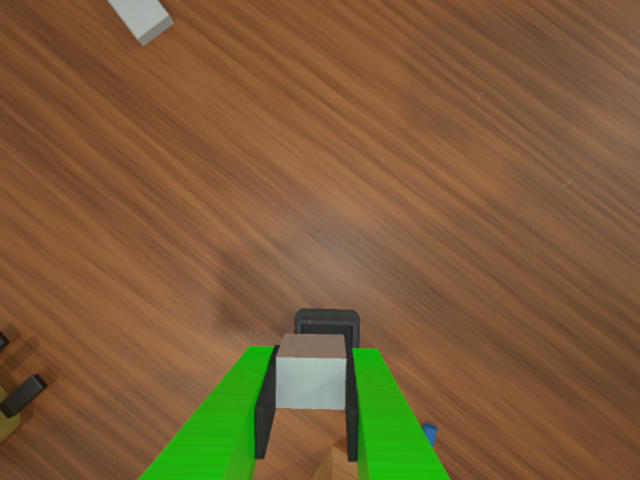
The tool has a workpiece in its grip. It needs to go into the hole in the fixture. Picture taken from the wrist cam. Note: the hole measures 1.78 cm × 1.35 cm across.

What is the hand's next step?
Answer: Tilt the workpiece's back end 6° toward the top of the picture, pivoting on its leading end. Move the workpiece 3 mm right and 1 mm toward the bottom of the picture. Then push it straight in.

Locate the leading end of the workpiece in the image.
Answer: (314, 355)

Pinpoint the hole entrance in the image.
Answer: (326, 344)

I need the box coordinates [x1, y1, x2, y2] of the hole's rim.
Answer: [299, 323, 353, 365]

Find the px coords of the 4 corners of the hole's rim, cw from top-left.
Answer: (301, 323), (353, 325), (352, 365), (299, 363)

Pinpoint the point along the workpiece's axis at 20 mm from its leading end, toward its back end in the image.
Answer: (310, 381)

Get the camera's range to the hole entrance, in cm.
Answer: 15.8 cm

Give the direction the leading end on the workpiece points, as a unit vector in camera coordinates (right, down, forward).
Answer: [0.02, -0.07, 1.00]

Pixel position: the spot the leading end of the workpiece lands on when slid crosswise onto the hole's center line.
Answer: (325, 359)

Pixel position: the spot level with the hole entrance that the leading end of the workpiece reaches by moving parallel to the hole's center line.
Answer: (316, 340)
